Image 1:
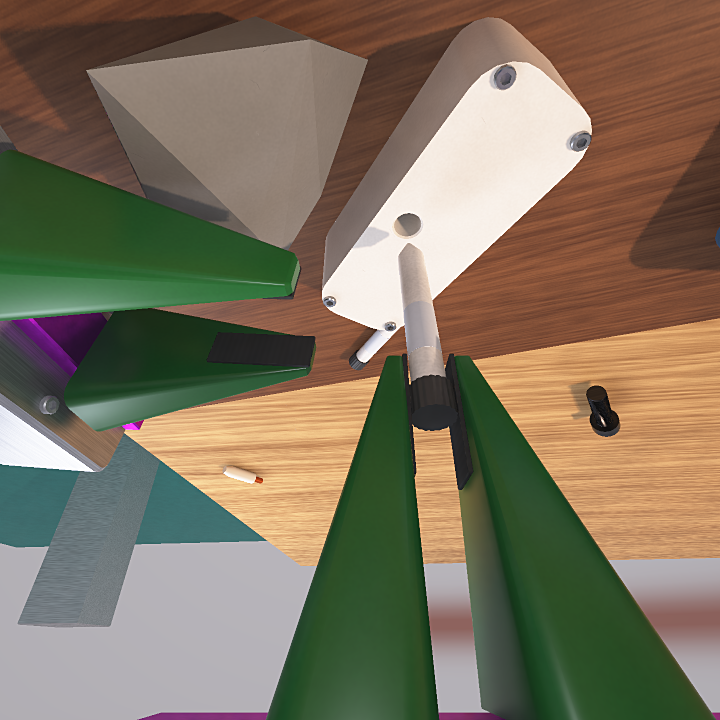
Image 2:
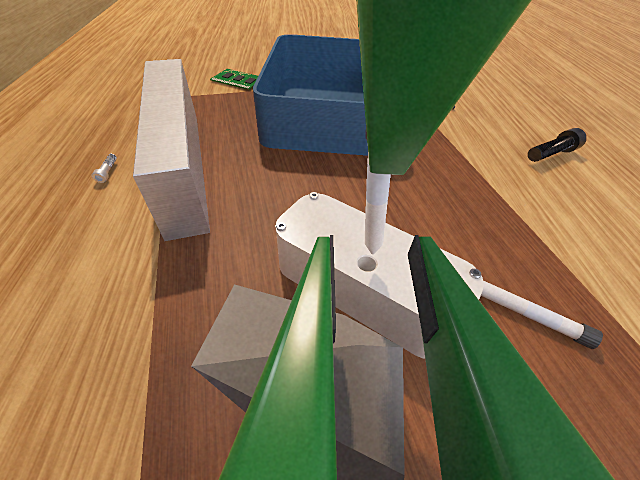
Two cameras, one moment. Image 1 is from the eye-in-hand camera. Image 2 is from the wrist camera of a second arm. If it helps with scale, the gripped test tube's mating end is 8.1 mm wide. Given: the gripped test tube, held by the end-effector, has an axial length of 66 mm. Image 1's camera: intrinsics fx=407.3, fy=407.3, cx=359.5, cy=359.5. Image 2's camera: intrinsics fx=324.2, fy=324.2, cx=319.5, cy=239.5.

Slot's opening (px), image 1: (407, 226)
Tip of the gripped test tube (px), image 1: (408, 245)
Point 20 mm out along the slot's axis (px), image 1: (412, 267)
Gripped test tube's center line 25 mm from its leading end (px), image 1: (416, 295)
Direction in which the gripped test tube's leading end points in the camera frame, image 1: [0.00, -0.74, 0.67]
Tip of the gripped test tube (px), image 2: (372, 252)
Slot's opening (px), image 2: (367, 263)
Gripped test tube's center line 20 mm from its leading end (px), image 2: (375, 221)
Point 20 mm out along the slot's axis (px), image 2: (373, 234)
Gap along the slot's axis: 8.0 mm
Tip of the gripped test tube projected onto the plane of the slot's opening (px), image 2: (370, 263)
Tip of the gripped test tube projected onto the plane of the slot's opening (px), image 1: (407, 230)

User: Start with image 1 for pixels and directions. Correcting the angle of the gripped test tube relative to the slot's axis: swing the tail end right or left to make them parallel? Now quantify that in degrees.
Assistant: 1° left

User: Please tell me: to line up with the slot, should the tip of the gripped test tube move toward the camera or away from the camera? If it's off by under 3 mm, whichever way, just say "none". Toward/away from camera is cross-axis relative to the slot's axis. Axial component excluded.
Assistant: none

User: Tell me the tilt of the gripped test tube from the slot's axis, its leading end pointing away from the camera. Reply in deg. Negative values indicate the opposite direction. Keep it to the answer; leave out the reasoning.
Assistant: 6

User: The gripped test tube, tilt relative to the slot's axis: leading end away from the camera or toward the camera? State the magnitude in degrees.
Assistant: 6° away
